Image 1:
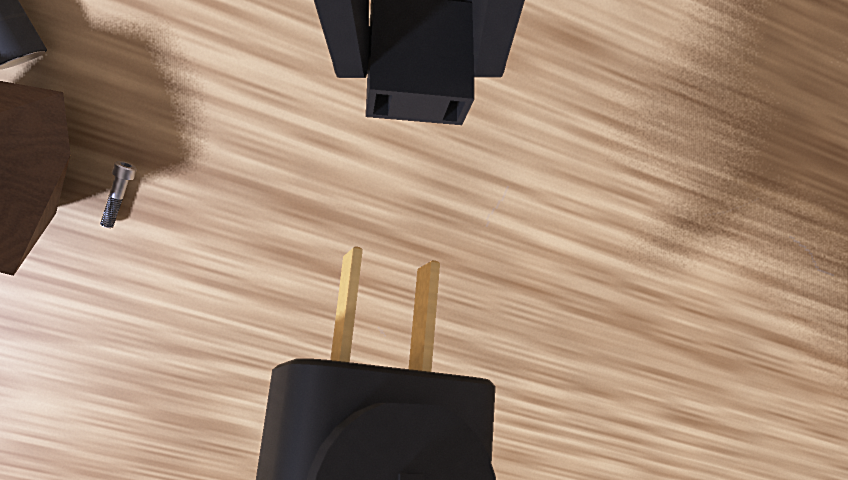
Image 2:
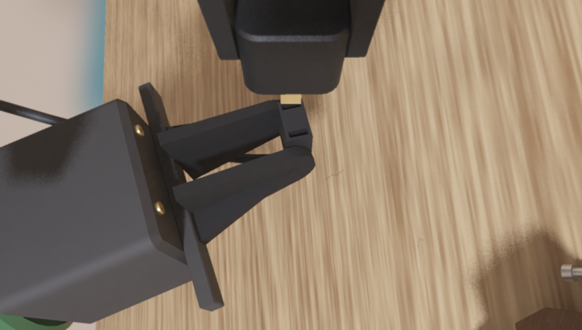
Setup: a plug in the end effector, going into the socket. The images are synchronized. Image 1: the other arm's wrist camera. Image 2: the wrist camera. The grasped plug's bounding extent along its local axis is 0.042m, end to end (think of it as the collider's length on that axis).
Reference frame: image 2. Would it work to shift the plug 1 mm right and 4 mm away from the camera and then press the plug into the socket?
No. Swing the plug's tail end 4° away from the camera, pivoting on its leading end. Roll it 12° counterclockwise, as seen from its tail end. Then make that move, and guide it straight in.
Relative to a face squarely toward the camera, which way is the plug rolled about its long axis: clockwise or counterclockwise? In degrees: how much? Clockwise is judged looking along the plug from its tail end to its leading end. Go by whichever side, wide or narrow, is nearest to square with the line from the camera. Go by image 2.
2° counterclockwise
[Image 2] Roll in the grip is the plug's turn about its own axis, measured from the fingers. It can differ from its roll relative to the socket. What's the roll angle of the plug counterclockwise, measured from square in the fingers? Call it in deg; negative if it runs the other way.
0
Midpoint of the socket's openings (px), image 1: (418, 108)
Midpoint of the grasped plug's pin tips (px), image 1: (391, 257)
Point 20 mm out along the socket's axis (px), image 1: (415, 216)
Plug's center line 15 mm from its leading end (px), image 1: (381, 352)
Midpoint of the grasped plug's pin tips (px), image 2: (290, 85)
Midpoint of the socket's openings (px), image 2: (294, 119)
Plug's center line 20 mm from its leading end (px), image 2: (291, 46)
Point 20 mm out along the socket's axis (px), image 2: (294, 88)
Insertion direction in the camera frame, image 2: [0.02, 0.43, 0.90]
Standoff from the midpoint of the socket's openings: 28 mm
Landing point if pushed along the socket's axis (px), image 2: (291, 129)
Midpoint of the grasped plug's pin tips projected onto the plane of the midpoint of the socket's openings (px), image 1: (396, 100)
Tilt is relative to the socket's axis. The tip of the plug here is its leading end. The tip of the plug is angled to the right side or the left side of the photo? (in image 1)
It is angled to the right side.
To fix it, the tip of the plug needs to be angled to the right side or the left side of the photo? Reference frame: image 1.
It needs to be angled to the left side.
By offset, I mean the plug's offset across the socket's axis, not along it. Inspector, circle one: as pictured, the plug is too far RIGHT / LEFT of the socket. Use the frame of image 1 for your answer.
Left
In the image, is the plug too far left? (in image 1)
Yes
